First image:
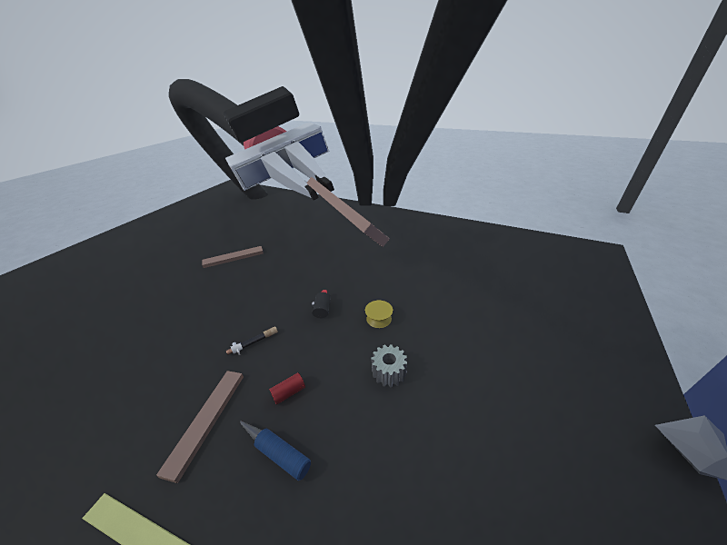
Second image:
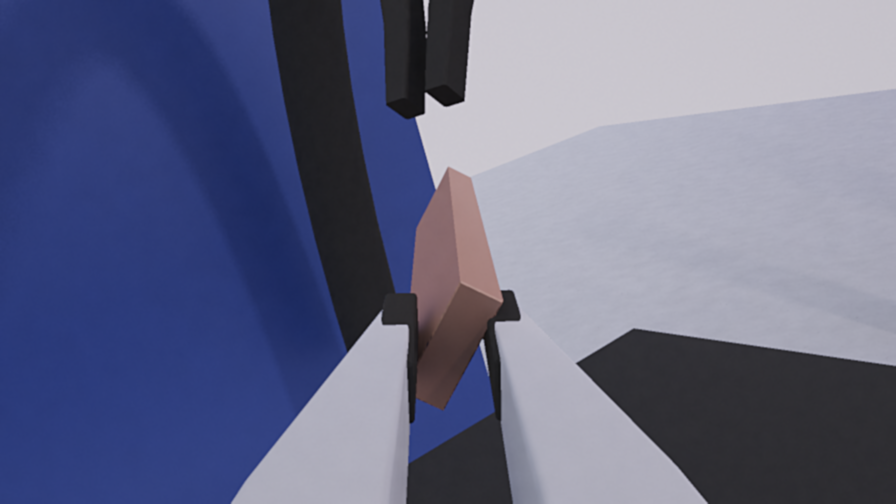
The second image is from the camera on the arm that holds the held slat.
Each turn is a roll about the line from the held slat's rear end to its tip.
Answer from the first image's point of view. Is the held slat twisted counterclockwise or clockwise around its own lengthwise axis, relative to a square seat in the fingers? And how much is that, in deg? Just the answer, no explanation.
28 degrees counterclockwise
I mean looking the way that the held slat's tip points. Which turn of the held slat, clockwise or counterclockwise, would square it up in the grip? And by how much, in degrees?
28 degrees counterclockwise
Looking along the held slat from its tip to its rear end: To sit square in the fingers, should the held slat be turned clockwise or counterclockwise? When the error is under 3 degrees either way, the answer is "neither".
clockwise
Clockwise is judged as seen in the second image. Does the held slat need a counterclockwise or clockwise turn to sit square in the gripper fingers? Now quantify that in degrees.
28 degrees counterclockwise
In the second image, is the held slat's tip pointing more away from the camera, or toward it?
away
